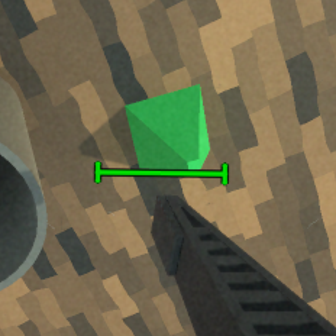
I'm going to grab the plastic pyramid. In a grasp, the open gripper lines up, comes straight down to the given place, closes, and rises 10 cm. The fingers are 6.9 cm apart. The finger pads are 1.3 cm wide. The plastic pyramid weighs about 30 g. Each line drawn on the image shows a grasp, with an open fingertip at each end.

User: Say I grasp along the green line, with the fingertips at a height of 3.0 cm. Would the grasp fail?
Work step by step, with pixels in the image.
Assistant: Open fingertips: (97, 172) and (224, 174)
Way in: clear.
The fingers overlap it by 0.9 cm from their tips.
They meet a corner or a slope.
That's too steep for friction to hold.
Answer: Yes.
